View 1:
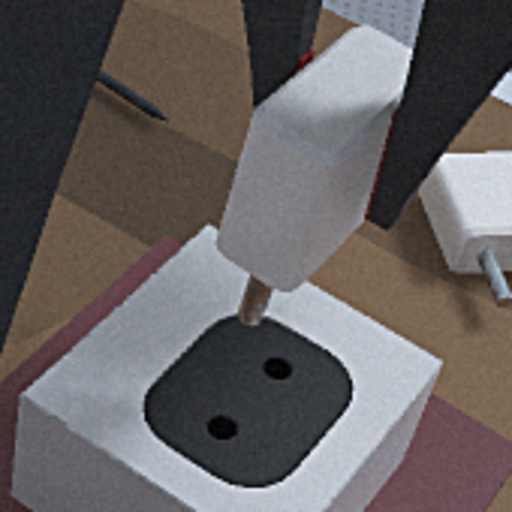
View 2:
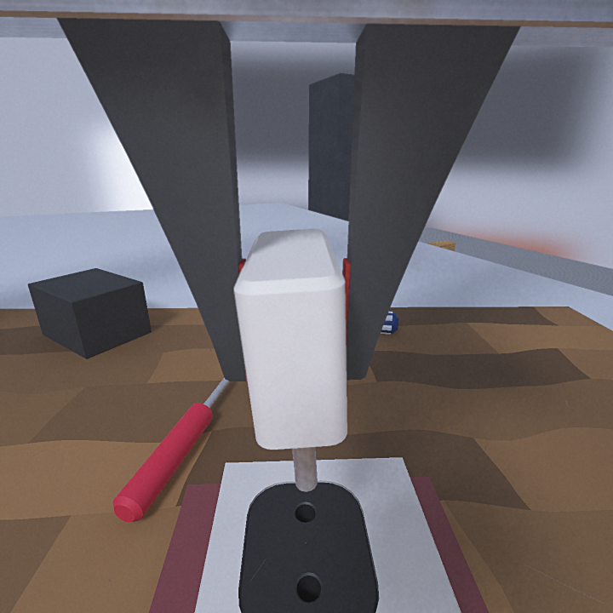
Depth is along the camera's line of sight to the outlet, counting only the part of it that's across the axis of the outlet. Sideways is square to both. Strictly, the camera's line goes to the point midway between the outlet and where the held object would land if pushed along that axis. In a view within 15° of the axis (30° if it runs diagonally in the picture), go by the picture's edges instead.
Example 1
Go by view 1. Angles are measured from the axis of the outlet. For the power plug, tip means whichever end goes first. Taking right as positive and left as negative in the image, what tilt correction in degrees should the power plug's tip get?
4°
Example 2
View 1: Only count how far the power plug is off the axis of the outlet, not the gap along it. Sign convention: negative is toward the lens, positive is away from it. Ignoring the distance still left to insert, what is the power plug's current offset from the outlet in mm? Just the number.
-1.3
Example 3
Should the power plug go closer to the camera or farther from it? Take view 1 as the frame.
Farther
